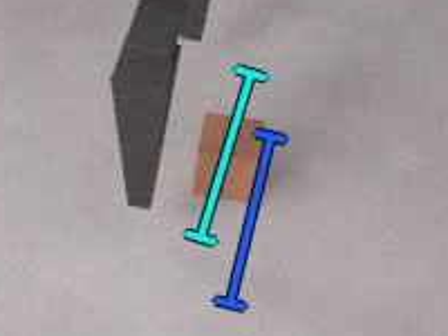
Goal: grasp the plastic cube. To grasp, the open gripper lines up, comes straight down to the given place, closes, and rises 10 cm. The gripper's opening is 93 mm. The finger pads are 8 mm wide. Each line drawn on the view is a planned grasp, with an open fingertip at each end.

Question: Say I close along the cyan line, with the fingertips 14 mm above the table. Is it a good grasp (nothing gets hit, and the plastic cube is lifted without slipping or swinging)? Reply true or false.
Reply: true
